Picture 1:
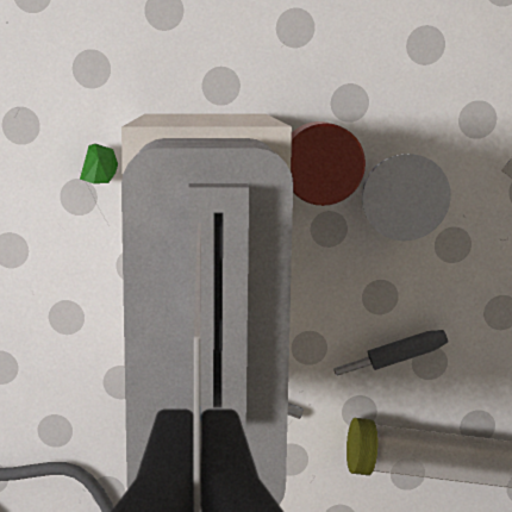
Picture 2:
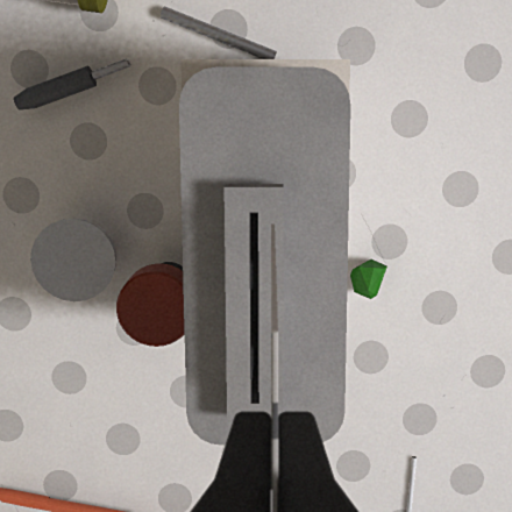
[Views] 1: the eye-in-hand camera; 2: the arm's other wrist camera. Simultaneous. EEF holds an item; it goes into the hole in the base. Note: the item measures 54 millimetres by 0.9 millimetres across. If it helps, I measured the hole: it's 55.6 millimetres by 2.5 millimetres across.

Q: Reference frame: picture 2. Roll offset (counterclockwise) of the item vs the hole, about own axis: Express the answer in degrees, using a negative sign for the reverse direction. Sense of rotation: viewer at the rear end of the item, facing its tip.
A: 0.0

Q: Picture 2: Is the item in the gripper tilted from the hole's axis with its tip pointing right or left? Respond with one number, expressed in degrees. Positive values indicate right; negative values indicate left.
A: 0.0
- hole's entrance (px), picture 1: (218,312)
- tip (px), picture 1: (199,325)
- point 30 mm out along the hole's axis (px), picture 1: (220,351)
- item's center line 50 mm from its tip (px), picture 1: (198,408)
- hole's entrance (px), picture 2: (254,310)
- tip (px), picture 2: (272,324)
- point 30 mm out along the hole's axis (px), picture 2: (251,347)
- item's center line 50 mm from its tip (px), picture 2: (273,403)
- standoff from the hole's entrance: 11.7 mm
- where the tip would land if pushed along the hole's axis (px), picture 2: (272,311)
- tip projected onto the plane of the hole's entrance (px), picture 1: (199,311)

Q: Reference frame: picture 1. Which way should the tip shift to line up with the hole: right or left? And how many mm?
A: right, 5.1 mm

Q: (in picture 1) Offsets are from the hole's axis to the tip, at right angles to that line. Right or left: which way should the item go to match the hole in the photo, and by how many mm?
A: Right, 5.1 mm

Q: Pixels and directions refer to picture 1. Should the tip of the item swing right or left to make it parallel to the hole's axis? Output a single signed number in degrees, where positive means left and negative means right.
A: 0.0
